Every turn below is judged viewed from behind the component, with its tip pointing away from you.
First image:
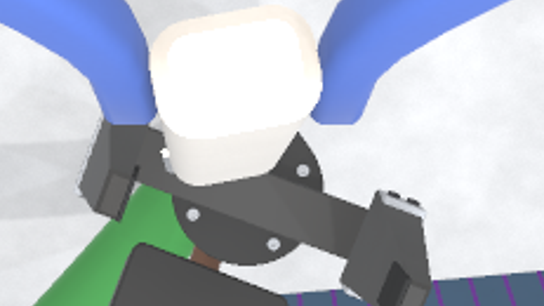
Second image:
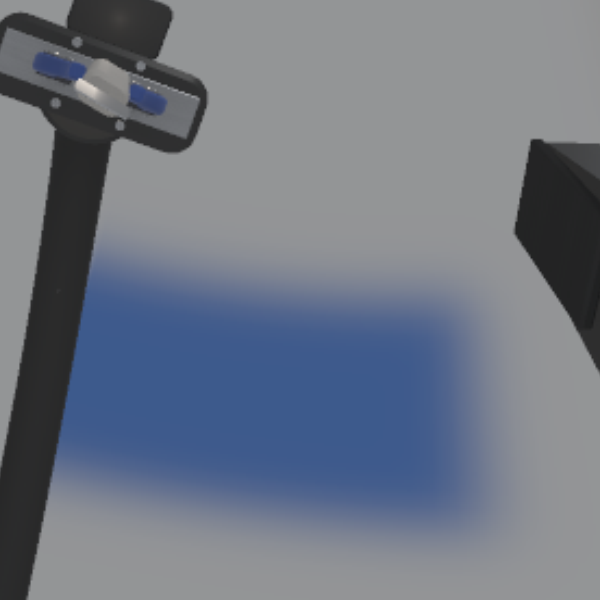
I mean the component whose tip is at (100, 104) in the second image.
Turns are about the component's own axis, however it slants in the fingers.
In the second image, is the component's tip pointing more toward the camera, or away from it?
Toward
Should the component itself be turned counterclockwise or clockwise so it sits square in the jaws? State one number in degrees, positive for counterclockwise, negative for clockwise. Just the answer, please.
-11
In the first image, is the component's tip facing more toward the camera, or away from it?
Away
